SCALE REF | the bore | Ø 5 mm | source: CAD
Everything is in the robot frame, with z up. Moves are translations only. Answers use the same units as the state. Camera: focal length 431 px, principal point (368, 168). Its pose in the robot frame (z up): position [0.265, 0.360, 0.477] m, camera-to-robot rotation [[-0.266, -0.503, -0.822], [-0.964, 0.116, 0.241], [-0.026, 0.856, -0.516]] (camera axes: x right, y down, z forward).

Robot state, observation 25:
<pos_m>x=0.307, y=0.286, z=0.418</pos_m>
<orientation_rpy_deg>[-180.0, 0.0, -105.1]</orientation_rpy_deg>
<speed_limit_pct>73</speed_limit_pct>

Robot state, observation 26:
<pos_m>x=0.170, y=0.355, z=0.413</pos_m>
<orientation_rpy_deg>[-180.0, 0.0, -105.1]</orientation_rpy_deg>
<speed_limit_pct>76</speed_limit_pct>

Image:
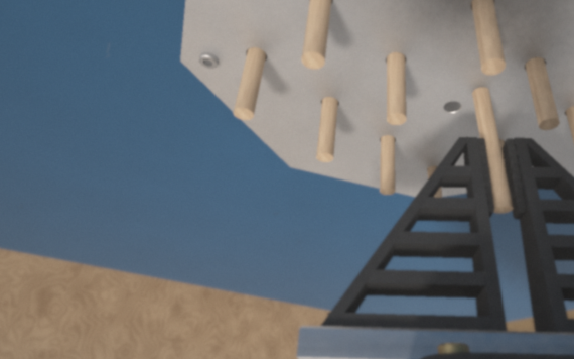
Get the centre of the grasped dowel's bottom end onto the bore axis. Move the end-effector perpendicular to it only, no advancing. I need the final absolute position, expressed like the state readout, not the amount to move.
x=0.165, y=0.363, z=0.413
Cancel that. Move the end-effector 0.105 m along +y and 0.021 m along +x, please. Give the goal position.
x=0.191, y=0.460, z=0.413
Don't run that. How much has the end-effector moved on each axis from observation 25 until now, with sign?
x=-0.137, y=0.069, z=-0.005
